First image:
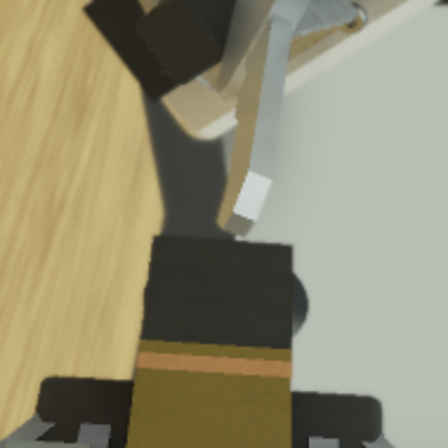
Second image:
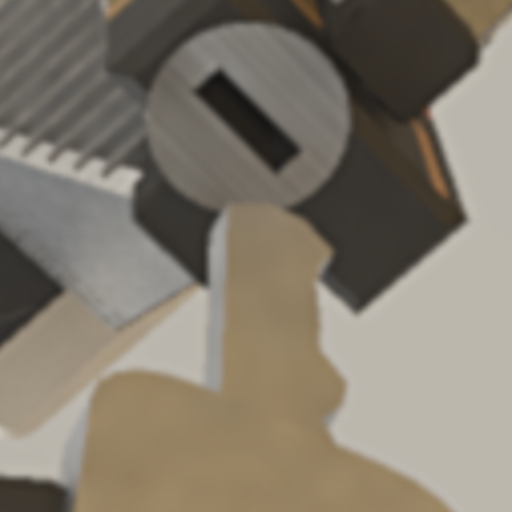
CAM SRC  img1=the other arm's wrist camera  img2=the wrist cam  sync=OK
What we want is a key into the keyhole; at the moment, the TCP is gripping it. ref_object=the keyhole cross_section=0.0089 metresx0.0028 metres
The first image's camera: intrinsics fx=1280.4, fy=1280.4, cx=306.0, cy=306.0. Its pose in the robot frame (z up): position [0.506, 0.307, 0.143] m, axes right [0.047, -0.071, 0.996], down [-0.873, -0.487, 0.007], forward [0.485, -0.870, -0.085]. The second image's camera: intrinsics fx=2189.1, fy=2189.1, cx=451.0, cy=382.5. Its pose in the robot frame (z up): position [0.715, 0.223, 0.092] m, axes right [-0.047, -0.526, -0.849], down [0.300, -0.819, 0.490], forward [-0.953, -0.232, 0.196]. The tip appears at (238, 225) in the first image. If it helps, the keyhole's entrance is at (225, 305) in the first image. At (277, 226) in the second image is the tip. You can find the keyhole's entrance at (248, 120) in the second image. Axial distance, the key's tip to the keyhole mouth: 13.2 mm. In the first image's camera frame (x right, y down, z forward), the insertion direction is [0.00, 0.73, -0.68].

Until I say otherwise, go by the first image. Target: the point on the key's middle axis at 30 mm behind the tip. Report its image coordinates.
(267, 41)
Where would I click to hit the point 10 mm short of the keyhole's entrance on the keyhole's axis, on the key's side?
(230, 226)
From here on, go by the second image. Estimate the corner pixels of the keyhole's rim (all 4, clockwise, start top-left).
(191, 90), (219, 65), (304, 150), (275, 175)
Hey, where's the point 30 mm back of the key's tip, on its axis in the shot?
(279, 458)
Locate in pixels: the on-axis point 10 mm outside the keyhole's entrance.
(255, 172)
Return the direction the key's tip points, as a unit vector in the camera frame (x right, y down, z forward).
[-0.07, -0.49, 0.87]
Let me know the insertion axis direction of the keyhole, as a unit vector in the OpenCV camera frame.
[-0.13, -0.45, 0.88]
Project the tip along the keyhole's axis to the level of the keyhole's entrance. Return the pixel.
(267, 155)
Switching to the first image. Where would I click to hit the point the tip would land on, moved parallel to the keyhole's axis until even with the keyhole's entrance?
(233, 327)
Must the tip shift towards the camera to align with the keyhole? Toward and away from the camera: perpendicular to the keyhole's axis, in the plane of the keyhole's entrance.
yes
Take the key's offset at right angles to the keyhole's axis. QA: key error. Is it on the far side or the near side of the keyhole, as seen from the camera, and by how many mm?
Far side, 2.9 mm
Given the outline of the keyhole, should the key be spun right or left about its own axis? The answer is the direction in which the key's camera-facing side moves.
left
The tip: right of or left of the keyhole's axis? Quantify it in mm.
right, 0.8 mm
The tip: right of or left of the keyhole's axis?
right
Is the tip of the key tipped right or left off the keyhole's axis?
left
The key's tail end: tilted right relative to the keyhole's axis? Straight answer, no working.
yes
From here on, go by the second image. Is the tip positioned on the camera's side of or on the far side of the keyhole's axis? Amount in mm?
far side, 2.8 mm
